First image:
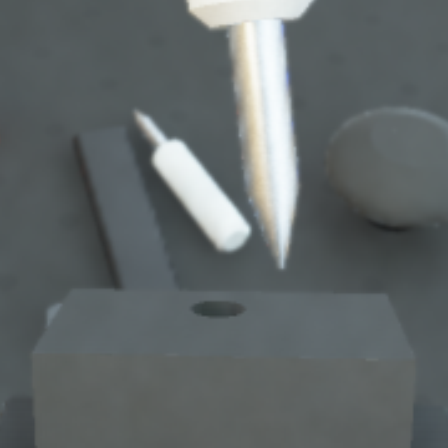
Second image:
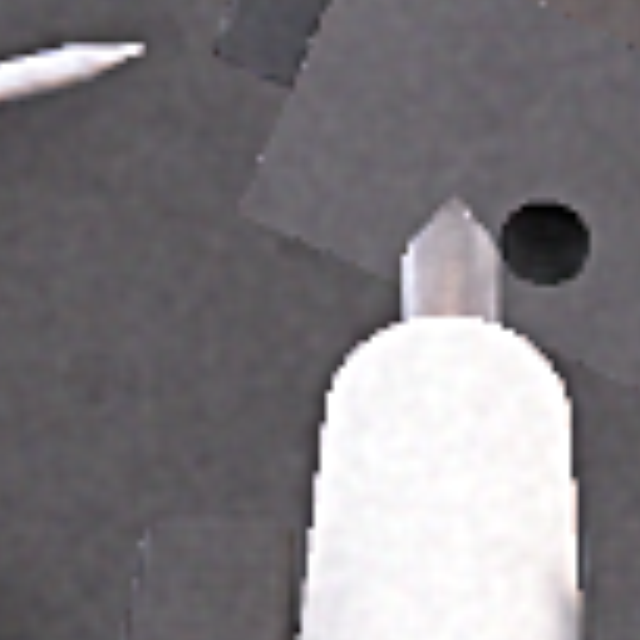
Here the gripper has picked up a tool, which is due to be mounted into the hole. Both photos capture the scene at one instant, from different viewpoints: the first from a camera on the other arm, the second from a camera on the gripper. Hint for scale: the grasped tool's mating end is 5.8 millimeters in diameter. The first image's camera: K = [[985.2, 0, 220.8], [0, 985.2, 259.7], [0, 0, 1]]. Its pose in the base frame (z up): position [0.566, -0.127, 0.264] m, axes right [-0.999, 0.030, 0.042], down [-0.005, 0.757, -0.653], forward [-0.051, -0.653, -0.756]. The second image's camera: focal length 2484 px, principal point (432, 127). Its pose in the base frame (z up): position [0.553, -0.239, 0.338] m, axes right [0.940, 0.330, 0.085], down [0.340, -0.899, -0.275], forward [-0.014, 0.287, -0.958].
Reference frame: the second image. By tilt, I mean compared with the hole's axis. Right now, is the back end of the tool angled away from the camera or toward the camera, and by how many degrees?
Away from the camera, 6 degrees
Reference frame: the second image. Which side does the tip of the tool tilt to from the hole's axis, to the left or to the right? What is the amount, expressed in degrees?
6° left
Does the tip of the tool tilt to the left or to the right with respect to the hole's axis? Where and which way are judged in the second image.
left
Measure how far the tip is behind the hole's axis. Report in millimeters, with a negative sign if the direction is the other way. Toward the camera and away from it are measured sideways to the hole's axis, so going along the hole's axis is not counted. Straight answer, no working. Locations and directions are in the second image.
-3.1
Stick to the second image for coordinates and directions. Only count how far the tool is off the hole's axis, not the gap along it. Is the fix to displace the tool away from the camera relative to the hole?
Yes
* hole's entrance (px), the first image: (217, 308)
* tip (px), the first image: (281, 268)
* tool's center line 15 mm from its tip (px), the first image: (266, 130)
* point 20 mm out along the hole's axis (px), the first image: (219, 130)
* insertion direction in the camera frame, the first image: [-0.01, 0.97, 0.26]
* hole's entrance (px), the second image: (544, 243)
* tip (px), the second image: (454, 203)
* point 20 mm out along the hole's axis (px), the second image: (523, 353)
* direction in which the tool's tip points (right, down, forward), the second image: [0.02, -0.40, 0.92]
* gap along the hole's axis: 5.3 mm
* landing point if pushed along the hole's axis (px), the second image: (461, 178)
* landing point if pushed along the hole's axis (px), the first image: (280, 315)
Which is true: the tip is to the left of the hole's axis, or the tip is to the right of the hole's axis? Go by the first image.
right
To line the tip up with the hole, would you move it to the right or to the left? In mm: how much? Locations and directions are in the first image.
6.9 mm left
